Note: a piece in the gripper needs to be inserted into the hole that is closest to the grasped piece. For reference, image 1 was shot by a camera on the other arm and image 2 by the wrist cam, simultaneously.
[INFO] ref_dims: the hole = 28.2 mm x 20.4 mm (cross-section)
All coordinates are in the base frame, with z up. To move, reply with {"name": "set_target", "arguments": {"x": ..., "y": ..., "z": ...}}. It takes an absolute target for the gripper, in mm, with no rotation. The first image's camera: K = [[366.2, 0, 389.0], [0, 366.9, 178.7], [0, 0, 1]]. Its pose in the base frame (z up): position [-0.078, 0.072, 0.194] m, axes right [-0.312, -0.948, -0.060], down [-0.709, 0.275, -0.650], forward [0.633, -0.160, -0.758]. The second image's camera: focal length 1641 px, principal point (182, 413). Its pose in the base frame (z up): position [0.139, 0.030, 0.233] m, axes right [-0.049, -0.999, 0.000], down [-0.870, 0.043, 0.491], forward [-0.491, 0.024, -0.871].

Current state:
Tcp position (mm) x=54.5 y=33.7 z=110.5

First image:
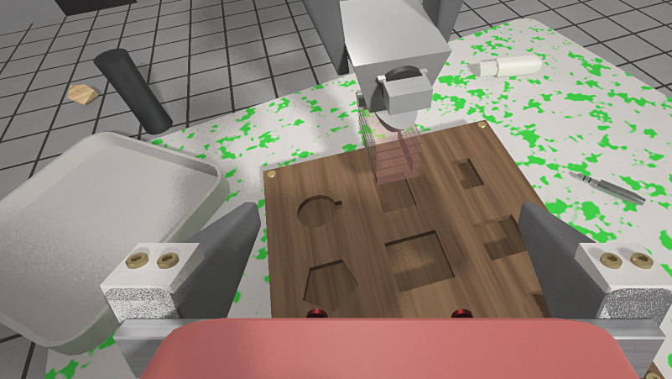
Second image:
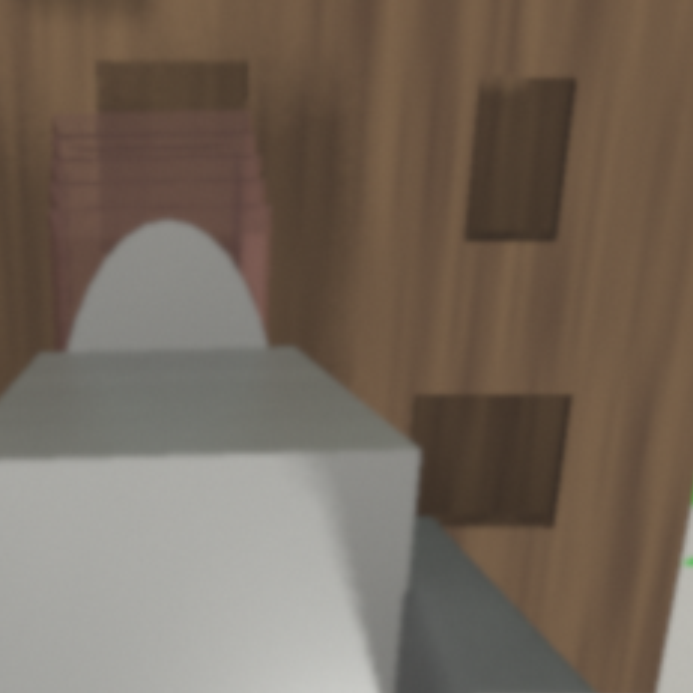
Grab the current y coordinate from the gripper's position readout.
33.7 mm
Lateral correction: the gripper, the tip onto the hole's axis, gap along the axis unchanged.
{"name": "set_target", "arguments": {"x": 54.6, "y": 31.0, "z": 110.5}}
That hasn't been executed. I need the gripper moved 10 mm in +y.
{"name": "set_target", "arguments": {"x": 54.5, "y": 43.7, "z": 110.5}}
